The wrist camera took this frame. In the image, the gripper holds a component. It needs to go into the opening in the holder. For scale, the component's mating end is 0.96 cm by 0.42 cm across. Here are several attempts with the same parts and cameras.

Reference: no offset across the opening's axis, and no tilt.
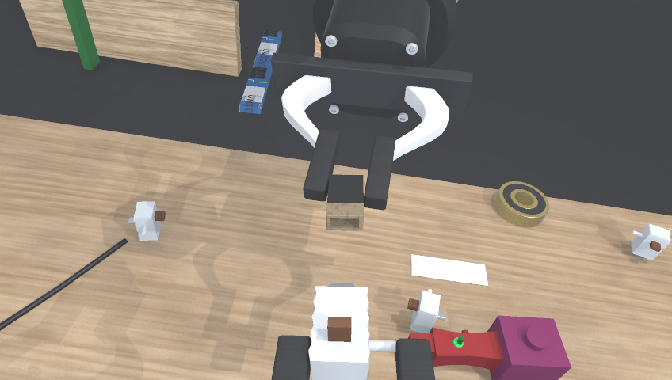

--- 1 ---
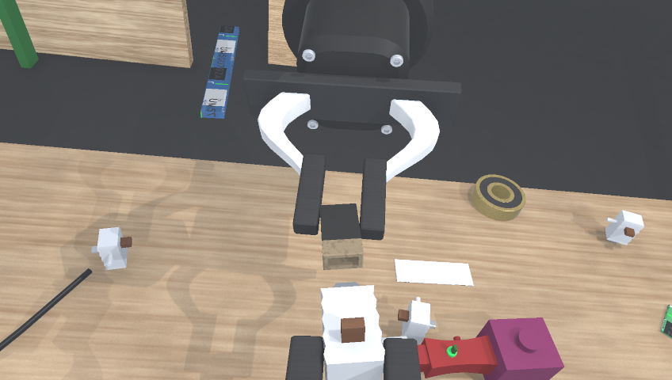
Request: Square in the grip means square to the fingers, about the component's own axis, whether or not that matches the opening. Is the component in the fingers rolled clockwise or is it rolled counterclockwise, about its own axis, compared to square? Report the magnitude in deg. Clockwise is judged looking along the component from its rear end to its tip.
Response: 0°
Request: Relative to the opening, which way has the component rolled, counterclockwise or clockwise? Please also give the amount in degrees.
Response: 0°
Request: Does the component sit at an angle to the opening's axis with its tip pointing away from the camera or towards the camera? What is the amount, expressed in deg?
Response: 1° away
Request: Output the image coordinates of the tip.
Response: [345, 285]
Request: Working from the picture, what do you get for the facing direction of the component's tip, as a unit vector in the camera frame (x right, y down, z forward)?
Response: [-0.06, -0.62, 0.78]

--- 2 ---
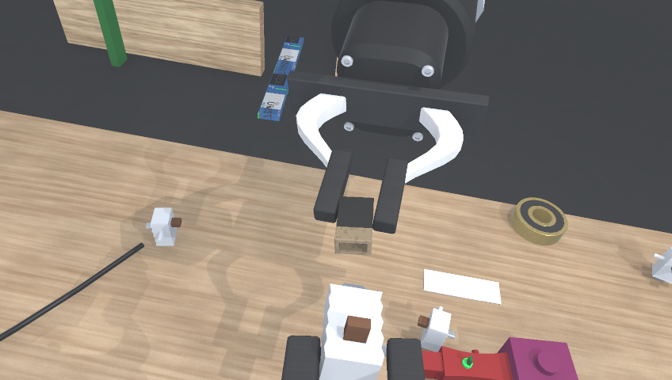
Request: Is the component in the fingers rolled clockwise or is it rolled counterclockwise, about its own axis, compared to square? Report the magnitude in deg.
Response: 11° clockwise
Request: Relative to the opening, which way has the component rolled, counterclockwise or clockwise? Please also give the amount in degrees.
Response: 10° clockwise
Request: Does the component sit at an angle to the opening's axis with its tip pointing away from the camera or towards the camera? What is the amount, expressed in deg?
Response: 2° away
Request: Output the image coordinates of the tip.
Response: [352, 286]
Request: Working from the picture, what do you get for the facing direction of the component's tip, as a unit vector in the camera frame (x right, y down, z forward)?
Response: [0.06, -0.59, 0.80]

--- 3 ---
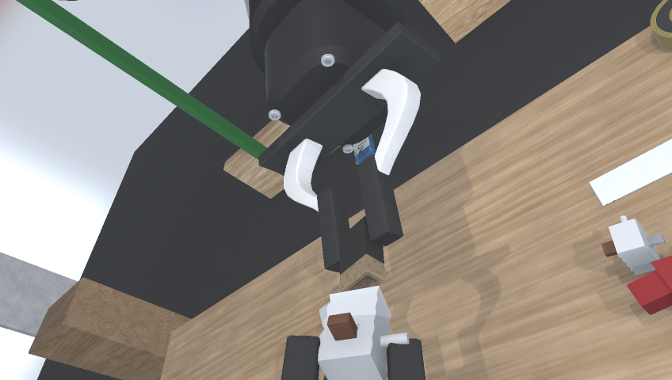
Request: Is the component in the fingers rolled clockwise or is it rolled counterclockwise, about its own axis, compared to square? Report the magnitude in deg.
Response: 20° counterclockwise
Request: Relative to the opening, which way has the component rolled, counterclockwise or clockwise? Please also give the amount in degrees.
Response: 30° clockwise
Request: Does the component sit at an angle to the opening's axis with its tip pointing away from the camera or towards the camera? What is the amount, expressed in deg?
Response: 8° away
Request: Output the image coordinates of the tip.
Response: [362, 291]
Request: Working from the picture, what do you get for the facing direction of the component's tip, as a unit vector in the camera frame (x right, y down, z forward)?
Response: [0.15, -0.52, 0.84]
